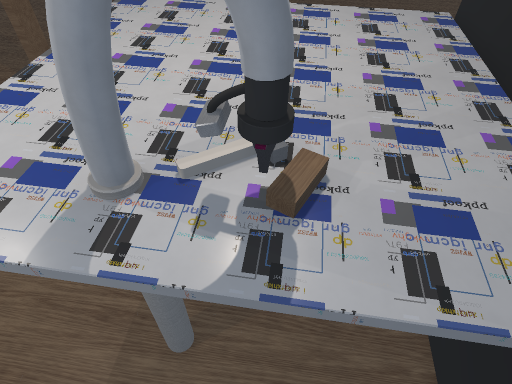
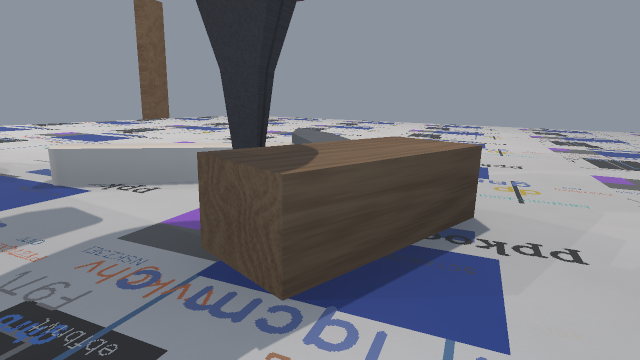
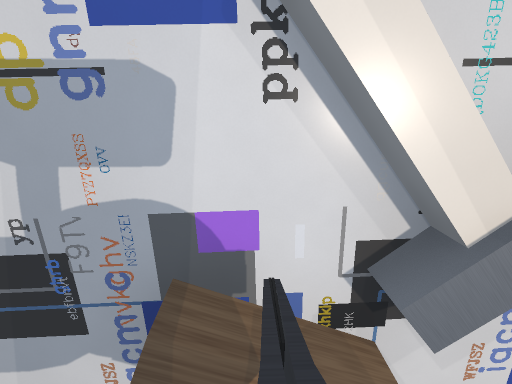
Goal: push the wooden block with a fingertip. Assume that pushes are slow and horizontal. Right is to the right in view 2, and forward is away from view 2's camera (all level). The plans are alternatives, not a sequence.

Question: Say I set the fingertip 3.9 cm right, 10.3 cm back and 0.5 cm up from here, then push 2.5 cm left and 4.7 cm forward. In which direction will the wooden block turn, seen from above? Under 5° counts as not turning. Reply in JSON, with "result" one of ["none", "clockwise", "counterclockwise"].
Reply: {"result": "clockwise"}

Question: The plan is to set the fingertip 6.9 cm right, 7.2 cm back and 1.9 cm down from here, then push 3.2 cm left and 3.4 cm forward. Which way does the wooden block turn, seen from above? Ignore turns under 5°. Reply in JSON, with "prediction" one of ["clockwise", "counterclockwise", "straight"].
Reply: {"prediction": "clockwise"}

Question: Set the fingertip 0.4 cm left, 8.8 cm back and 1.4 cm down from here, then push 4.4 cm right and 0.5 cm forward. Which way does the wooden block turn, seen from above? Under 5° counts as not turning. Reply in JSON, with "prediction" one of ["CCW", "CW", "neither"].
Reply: {"prediction": "CCW"}

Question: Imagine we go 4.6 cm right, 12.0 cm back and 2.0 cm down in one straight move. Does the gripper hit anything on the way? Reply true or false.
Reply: true

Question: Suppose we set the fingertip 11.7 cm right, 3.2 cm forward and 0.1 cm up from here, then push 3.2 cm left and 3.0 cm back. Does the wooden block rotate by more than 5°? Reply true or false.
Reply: false

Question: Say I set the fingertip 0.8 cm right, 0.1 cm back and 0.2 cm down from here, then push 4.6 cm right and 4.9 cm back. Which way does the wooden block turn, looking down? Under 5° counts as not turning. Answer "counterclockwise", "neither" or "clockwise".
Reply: counterclockwise
